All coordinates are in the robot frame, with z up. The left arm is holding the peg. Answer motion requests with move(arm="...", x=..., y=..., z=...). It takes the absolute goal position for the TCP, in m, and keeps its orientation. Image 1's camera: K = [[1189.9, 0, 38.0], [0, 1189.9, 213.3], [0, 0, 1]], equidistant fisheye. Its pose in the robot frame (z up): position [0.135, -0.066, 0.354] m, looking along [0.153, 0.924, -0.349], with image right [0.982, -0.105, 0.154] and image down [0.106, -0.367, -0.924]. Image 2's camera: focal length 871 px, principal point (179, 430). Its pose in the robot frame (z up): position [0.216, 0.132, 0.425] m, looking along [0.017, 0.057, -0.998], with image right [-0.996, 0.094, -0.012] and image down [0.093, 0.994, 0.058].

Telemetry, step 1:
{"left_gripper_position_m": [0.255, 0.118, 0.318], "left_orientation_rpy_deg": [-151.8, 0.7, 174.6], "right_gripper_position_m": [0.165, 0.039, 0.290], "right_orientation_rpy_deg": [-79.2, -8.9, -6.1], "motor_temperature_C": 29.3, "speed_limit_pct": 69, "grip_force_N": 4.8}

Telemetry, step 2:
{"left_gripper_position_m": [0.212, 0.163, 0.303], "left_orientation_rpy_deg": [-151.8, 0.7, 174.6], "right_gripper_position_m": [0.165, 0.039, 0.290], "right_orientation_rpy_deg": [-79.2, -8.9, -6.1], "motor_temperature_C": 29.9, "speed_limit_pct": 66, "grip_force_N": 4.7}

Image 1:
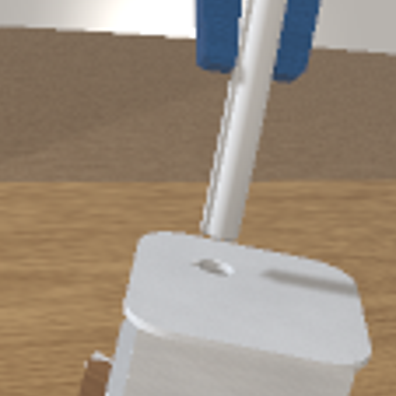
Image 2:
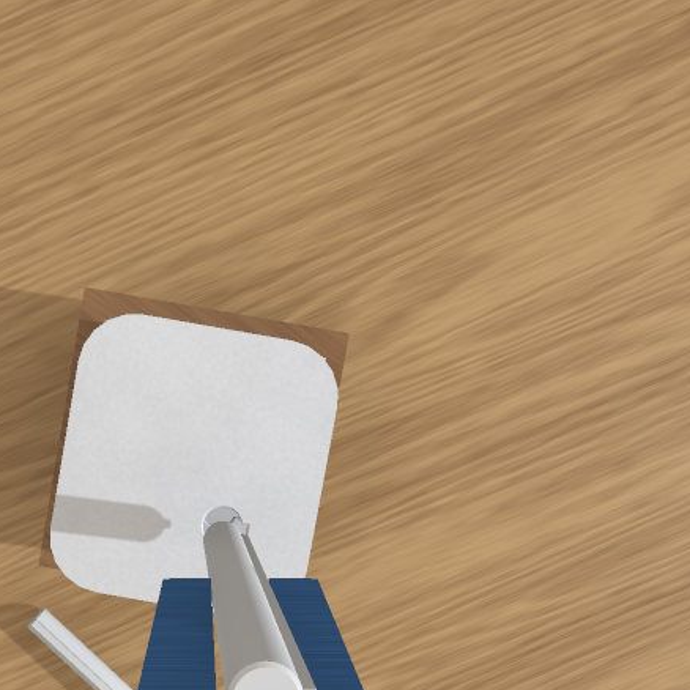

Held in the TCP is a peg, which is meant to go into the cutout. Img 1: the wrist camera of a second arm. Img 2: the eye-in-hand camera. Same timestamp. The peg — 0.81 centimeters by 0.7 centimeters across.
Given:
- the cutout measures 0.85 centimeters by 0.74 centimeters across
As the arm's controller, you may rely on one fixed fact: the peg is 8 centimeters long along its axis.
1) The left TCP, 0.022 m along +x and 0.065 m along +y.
move(arm="left", x=0.234, y=0.228, z=0.303)
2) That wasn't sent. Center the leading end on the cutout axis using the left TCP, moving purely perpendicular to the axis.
move(arm="left", x=0.212, y=0.162, z=0.303)
